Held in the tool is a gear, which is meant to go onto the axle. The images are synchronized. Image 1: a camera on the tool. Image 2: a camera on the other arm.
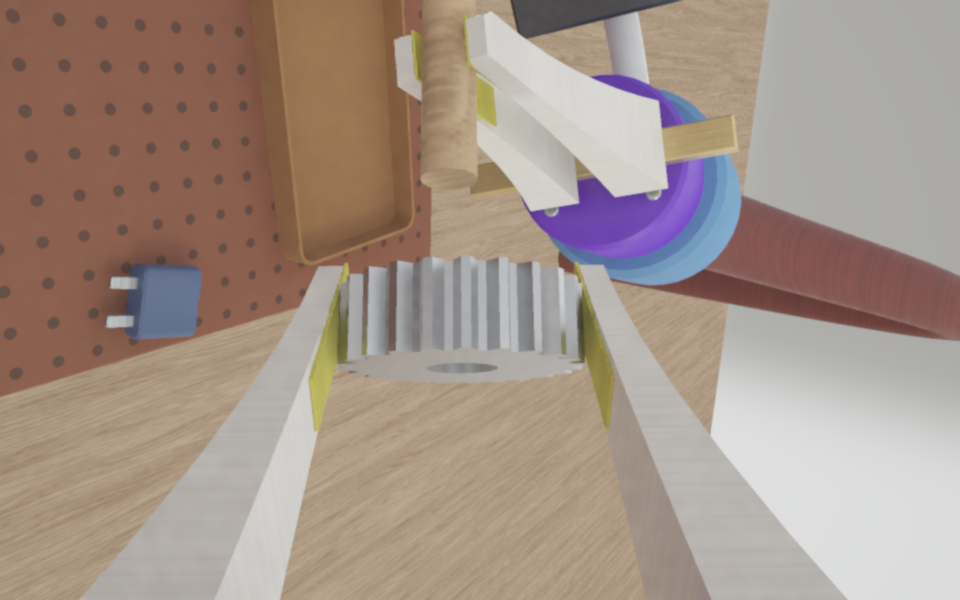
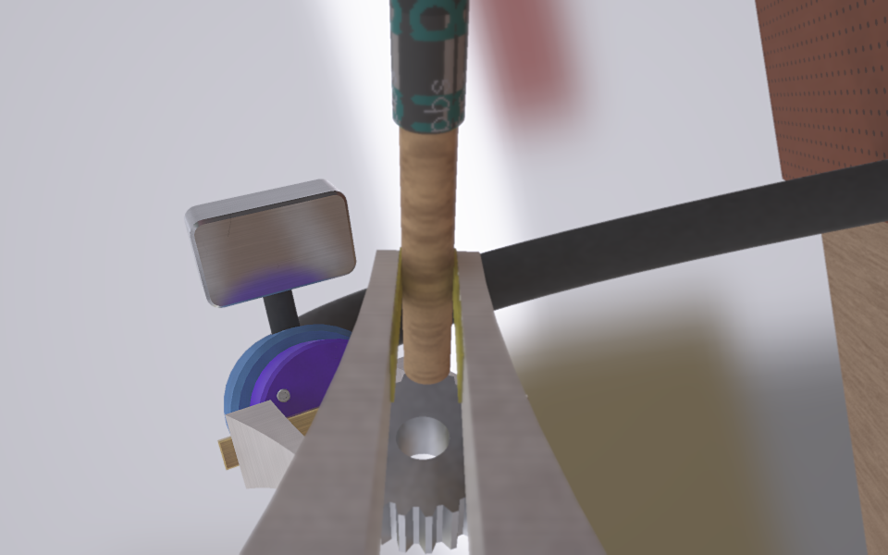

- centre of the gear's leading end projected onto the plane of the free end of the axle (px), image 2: [422, 376]
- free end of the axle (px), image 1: [449, 179]

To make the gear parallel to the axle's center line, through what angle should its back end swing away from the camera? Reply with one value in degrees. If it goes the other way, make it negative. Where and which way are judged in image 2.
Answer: 0
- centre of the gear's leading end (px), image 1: [461, 289]
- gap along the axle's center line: 20.9 mm
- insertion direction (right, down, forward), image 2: [0.02, -0.79, -0.61]

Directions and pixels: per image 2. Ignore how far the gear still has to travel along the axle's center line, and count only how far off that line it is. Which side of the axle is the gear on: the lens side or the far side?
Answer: the lens side
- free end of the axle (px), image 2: [427, 367]
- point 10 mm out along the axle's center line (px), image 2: [427, 397]
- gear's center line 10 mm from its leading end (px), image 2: [422, 463]
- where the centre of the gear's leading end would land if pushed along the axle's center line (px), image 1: [460, 184]
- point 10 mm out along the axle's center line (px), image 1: [449, 230]
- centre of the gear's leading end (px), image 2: [422, 437]
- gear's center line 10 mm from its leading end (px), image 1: [461, 343]

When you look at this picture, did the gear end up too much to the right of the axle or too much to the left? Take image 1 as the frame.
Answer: right

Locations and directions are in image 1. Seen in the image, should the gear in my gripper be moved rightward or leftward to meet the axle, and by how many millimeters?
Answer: Leftward, 2.2 mm
